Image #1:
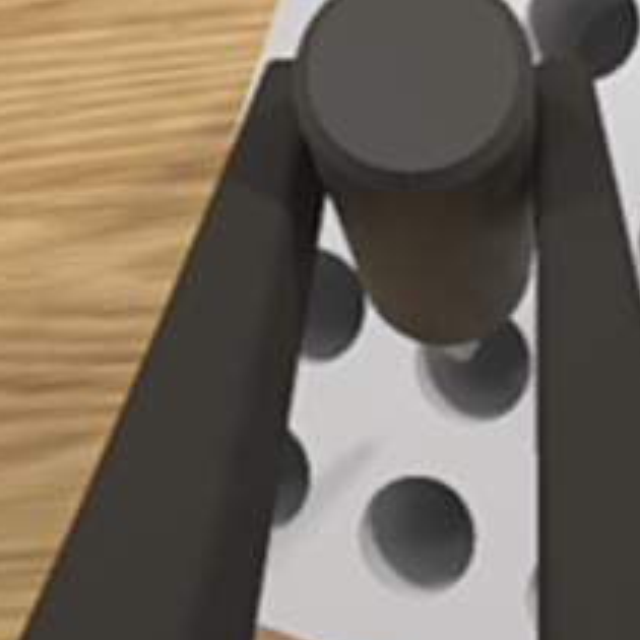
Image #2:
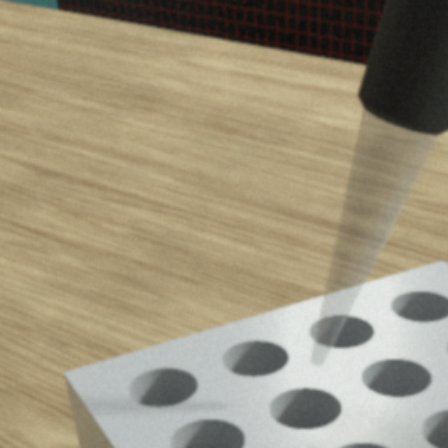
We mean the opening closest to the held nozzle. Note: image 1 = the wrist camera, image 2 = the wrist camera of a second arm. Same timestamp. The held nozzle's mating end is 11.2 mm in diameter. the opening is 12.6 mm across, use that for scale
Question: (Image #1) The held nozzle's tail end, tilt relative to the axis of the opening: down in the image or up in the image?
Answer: up

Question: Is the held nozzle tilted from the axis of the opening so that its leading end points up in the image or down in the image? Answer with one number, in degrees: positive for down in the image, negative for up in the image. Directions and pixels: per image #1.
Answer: 14.5

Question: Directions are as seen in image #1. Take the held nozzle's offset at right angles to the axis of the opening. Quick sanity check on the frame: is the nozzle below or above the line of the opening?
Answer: Above

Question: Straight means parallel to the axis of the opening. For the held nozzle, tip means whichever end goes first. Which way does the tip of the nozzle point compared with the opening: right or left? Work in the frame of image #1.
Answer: Left

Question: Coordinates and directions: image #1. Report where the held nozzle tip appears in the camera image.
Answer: (461, 350)

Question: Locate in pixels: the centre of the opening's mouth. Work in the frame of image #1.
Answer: (472, 363)

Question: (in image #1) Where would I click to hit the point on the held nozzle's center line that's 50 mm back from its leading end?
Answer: (441, 230)

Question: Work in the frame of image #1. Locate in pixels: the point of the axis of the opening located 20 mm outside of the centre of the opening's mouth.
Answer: (428, 381)

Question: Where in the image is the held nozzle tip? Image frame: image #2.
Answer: (316, 363)

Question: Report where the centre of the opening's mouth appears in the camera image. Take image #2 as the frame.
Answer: (305, 408)

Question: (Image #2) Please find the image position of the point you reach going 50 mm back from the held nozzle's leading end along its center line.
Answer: (433, 29)

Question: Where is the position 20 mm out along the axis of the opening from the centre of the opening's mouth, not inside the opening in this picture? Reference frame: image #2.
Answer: (305, 301)

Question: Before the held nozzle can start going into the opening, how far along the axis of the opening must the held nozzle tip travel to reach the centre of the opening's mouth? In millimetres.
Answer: 8 mm

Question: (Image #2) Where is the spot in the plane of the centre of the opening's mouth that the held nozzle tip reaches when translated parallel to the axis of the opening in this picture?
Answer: (315, 404)

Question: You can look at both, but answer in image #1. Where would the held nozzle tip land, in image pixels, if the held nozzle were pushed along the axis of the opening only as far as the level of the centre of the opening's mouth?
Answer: (478, 344)
